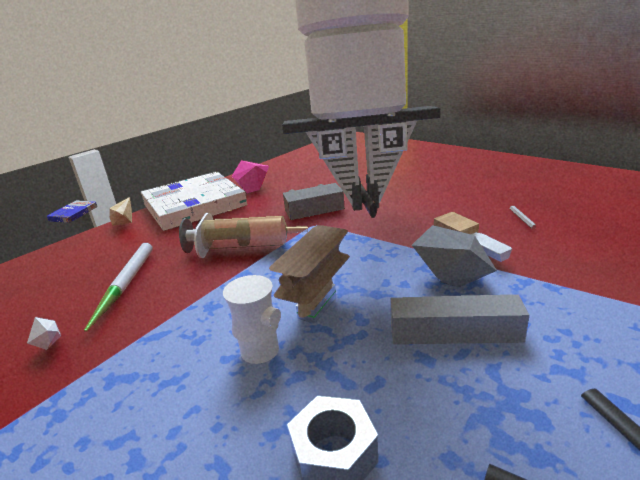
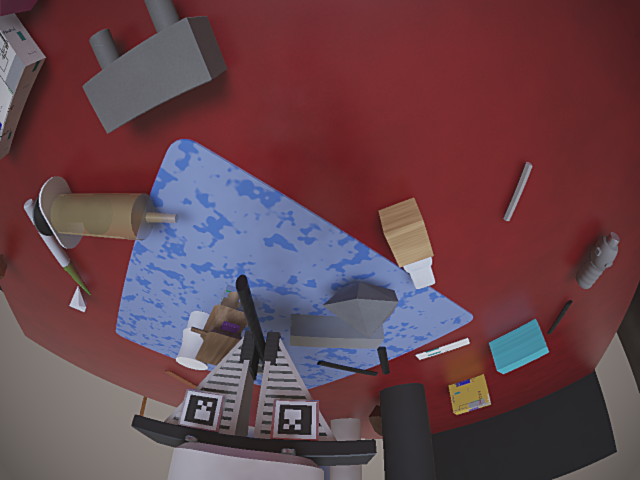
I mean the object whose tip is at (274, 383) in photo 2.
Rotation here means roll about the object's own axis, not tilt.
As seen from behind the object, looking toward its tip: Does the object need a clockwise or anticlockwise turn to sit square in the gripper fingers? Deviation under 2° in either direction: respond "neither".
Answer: Clockwise
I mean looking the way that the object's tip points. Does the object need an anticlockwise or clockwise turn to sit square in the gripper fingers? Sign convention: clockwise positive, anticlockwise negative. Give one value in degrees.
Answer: 7.4
